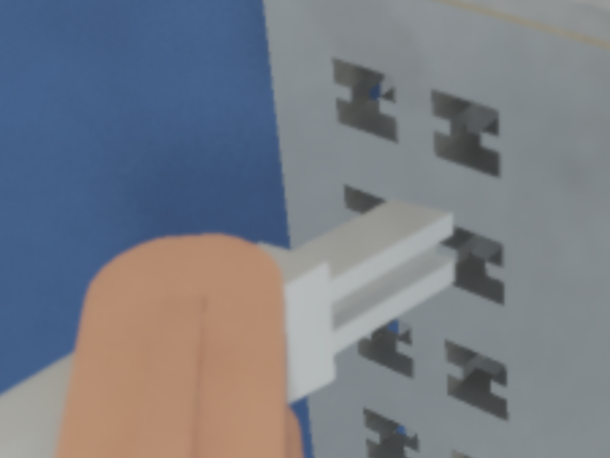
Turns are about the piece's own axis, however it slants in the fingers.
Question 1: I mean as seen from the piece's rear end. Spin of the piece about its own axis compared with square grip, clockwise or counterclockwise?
counterclockwise

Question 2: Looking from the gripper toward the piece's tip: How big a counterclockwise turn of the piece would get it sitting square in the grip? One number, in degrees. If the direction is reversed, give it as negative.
-7
